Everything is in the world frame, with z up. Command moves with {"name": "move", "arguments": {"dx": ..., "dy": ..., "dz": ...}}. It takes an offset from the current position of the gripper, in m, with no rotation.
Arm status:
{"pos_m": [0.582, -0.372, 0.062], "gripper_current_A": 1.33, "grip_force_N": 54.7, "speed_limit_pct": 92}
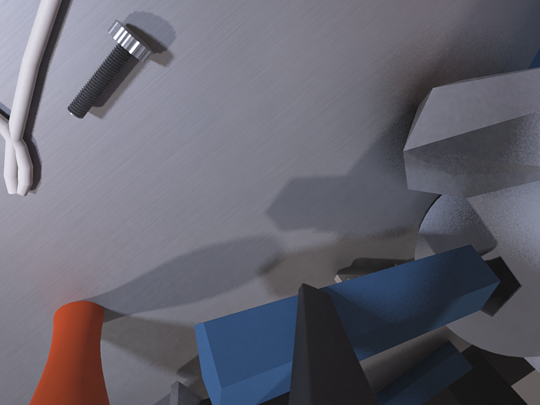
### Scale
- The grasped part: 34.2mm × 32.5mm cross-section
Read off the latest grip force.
54.7 N
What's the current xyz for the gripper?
[0.582, -0.372, 0.062]
